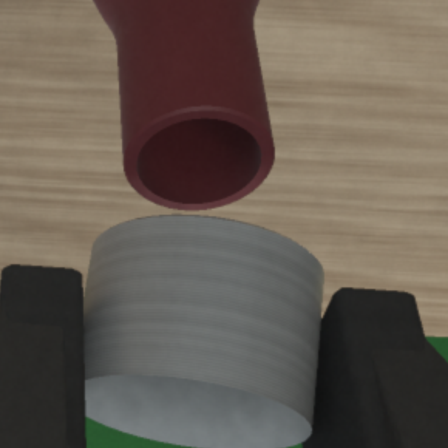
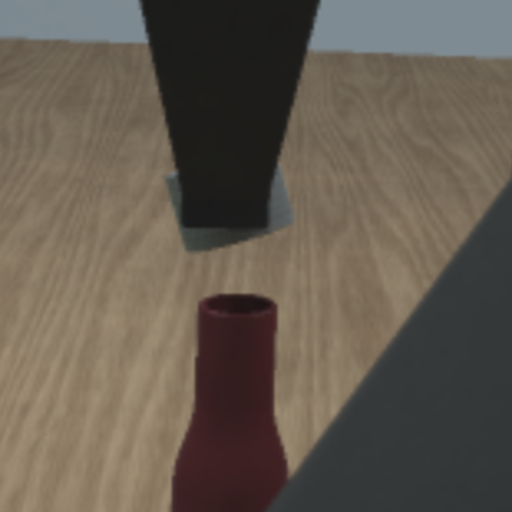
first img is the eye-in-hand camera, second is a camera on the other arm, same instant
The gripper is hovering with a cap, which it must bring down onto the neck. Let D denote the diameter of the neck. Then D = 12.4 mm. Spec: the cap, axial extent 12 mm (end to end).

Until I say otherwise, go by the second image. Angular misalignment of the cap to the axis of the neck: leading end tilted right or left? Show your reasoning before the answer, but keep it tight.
Leading end at [240, 236]
10 mm back along its center line: [223, 175]
If it were straight, that would be at [243, 174]
The difference has a component of 19.6 px left
At about 6.54 px/mm, that's 19.6 / 6.54 = 3.0 mm
Its back end leans asin(3.0 / 10) = 17° that way, so its leading end points right
=> Right
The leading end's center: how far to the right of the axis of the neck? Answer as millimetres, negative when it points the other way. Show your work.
Leading end at [240, 236], neck at [237, 304]
Gap along the axis ≈ 10.8 mm
Pushed straight on, it lands at [238, 303]
Its miss has a component of 0.1 px right
Scale that way ≈ 6.47 px/mm
Offset = 0.1 / 6.47 = 0.0 mm
=> 0.0
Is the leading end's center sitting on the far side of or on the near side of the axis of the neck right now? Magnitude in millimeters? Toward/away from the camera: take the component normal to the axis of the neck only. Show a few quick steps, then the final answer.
The second image: leading end at [240, 236], neck at [237, 304]
The first image: leading end at [205, 262], neck at [198, 162]
Let g be the gap along the axis, d the offset away from the second image's camera, and s the offset to the right in the second image
s ≈ 0.0 mm
In the second image it looks 10.4 mm out along the axis: 0.96 g + 0.29 d = 10.4
In the first image it looks -0.3 mm across the axis (right is positive): -0.97 d + 0.24 s = -0.3
Solving: g = 10.7 mm, d = 0.3 mm
=> Far side, 0.3 mm
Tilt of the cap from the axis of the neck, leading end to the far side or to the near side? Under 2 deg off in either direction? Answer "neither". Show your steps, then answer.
If it were straight, the cap would be seen about 75° from end-on
It's seen about 84° from end-on
Its back end leans 84 - 75 = 9° to the far side, so its leading end points to the near side
=> Near side
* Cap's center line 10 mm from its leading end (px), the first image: [190, 386]
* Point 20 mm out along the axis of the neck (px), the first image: [220, 362]
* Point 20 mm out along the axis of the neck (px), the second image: [242, 179]
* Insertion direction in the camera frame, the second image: [-0.07, 0.99, 0.15]
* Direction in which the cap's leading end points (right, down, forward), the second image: [0.26, 0.97, 0.05]
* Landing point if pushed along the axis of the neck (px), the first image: [194, 162]
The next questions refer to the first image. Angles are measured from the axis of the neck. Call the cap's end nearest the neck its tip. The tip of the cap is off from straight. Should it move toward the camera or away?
away
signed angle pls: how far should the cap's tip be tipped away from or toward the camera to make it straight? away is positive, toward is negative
+15°
